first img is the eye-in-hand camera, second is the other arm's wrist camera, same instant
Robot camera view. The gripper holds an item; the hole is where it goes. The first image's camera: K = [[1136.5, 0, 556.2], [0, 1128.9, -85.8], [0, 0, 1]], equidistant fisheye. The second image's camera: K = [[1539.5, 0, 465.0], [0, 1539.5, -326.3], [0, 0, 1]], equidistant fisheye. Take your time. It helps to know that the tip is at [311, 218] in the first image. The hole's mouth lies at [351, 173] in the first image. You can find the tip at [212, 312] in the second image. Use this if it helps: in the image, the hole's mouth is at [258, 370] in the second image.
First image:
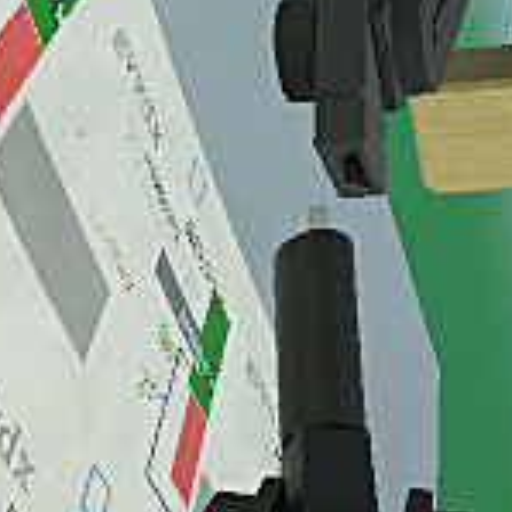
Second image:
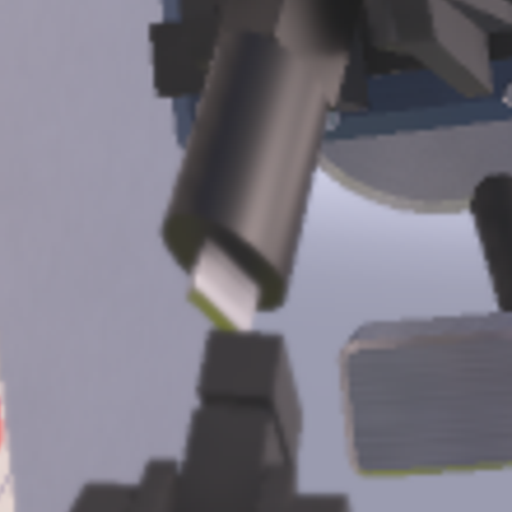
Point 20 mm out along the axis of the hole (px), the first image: [353, 340]
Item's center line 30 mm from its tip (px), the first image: [326, 480]
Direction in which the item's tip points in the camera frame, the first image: [-0.15, -0.73, 0.67]
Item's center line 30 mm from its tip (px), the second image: [282, 51]
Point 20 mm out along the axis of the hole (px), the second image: [291, 175]
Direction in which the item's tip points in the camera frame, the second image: [-0.11, 0.54, -0.84]
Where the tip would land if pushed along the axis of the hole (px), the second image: [201, 366]
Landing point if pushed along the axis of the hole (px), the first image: [312, 176]
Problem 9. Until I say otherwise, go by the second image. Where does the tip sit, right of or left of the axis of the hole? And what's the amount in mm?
Left, 4.4 mm
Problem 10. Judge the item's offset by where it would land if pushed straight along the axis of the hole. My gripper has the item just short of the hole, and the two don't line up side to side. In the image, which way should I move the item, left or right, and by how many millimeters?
Right, 4.4 mm
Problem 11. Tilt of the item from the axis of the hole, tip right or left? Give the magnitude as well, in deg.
Left, 3.1°
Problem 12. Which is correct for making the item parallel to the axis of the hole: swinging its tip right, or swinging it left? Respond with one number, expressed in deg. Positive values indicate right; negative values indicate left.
3.1
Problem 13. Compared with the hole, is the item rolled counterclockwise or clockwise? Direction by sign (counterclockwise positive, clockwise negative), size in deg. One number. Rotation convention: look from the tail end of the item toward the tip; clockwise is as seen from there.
-26.2
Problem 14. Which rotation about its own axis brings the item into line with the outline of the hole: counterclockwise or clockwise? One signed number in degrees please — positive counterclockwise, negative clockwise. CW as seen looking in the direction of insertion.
26.2
